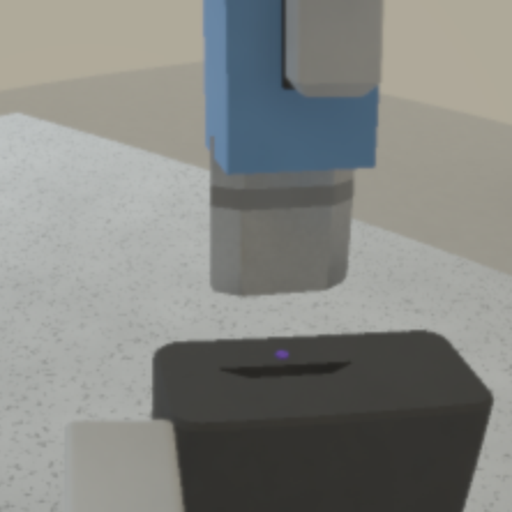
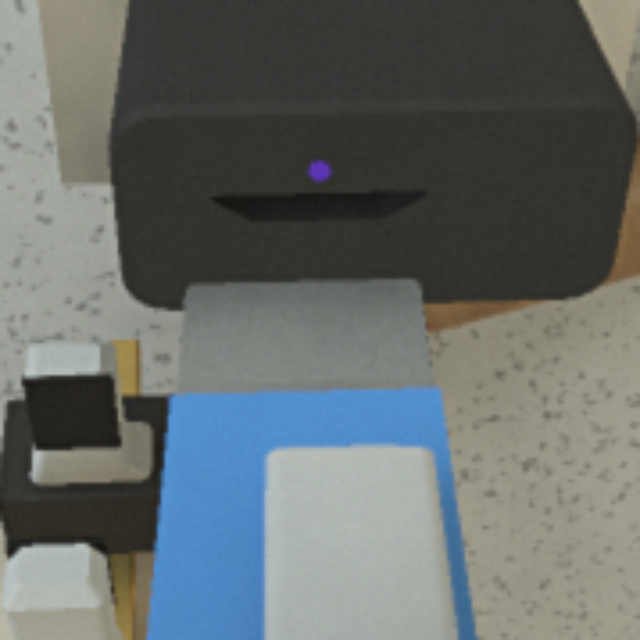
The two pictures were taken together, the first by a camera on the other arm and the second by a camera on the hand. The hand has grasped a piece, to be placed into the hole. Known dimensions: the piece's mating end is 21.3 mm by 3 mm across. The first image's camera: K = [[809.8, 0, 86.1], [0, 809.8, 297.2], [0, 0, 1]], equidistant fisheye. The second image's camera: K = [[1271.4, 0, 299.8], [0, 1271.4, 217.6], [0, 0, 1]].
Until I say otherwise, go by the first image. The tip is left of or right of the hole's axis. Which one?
left

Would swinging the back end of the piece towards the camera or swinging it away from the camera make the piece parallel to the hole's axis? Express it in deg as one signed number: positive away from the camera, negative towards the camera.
+1

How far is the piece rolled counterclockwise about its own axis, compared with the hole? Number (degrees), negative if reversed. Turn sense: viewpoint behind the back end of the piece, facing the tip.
+1

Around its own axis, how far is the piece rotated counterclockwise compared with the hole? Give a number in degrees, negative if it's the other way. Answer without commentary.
+1

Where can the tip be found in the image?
x=282, y=289

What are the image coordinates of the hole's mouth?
x=289, y=370

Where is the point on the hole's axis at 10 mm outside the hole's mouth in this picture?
x=294, y=312

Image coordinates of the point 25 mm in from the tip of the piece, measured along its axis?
x=288, y=123

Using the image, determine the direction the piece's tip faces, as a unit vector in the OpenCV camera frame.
[0.06, 0.90, 0.43]

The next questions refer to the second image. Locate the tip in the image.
x=303, y=293

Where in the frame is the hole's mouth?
x=319, y=207

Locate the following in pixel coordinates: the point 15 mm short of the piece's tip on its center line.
x=306, y=409

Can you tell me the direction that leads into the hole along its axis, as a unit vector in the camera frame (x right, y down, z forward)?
[-0.05, -0.59, 0.81]

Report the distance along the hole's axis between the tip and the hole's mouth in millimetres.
13.8 mm

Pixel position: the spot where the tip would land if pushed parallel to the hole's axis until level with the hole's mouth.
x=296, y=206

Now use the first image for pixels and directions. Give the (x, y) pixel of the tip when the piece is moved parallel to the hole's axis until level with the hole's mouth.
x=274, y=370
